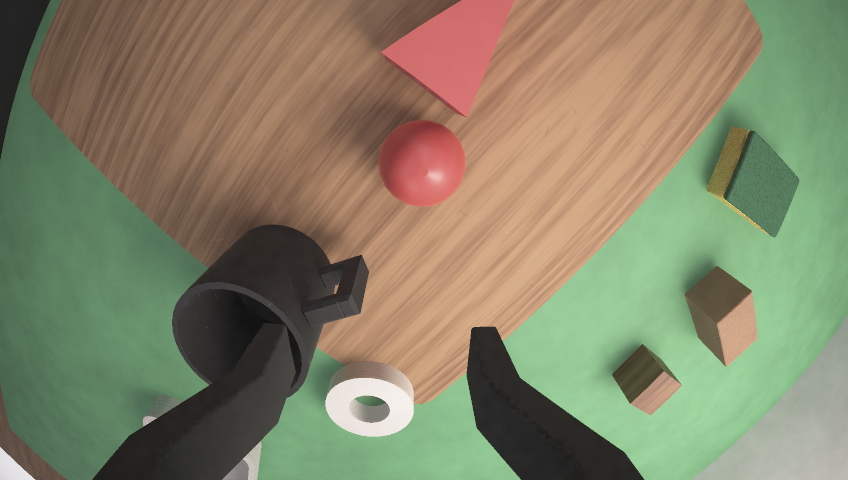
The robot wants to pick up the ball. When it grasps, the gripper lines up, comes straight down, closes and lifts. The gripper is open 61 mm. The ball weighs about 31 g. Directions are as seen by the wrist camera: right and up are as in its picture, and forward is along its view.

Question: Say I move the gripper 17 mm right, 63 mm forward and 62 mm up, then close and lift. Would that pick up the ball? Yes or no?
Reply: No

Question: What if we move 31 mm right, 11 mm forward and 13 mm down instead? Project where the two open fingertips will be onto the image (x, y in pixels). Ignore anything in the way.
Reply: (382, 379) and (542, 374)

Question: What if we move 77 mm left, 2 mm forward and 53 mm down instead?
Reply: (153, 440) and (271, 465)

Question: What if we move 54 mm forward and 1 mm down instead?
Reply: (328, 321) and (455, 322)

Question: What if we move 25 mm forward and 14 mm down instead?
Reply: (313, 366) and (460, 368)
